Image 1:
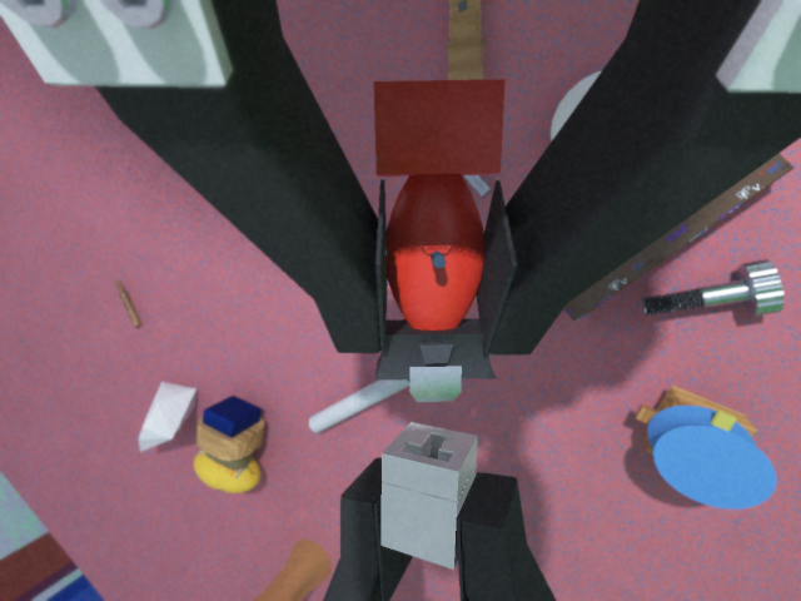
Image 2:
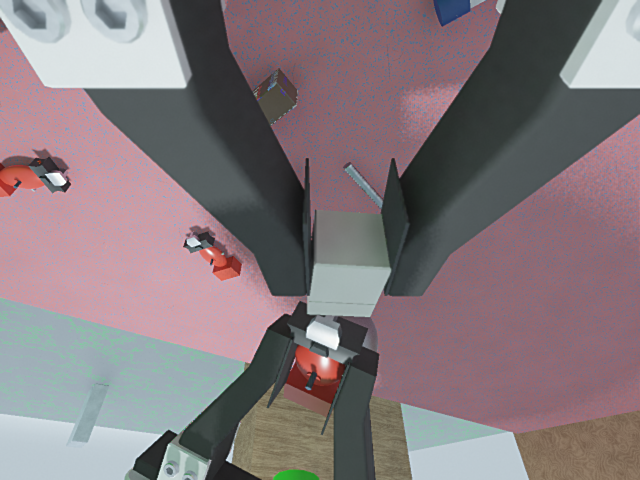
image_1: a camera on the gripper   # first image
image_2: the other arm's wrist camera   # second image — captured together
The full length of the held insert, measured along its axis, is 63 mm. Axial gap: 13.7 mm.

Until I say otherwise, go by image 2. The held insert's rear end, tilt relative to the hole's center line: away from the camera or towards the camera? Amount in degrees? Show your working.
Leading end at (330, 316)
50 mm back along its center line: (315, 380)
If it were straight, that would be at (316, 368)
The difference has a component of 12.7 px towards the camera
At about 2.32 px/mm, that's 12.7 / 2.32 = 5.5 mm
Its rear end leans asin(5.5 / 50) = 6° that way, so its leading end points away from the camera
Final answer: towards, 6 deg
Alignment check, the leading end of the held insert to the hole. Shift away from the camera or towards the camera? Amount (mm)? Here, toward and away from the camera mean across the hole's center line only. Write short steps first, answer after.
Image 2: leading end at (330, 316), hole at (337, 288)
Image 1: leading end at (433, 393), hole at (432, 444)
Let g be the gap along the axis, d the offset away from image 2's camera, and s the offset to the right in image 2
s ≈ -0.1 mm
In image 2 it looks 9.4 mm out along the axis: 0.54 g - 0.84 d = 9.4
In image 1 it looks 11.1 mm out along the axis: 0.89 g + 0.46 d + 0.03 s = 11.1
Solving: g = 13.7 mm, d = -2.4 mm
Final answer: away, 2.4 mm
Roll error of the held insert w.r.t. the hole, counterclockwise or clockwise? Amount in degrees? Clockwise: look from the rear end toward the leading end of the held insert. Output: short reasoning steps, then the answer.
Across its leading end, its midline runs from (319, 311) to (341, 320)
Matched to the hole, that would run from (318, 315) to (342, 316)
So it's rolled about 23° counterclockwise
Final answer: counterclockwise, 23 deg
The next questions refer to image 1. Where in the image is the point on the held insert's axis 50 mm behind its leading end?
(435, 162)
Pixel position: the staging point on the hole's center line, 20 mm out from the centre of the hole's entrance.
(434, 363)
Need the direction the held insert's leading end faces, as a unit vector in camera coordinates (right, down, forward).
[0.01, 0.96, 0.27]
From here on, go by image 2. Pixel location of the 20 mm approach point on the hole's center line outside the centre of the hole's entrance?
(329, 318)
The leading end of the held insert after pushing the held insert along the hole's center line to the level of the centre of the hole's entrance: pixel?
(335, 294)
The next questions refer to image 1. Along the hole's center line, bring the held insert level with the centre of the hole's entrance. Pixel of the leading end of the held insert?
(431, 449)
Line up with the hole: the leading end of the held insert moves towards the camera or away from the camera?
away
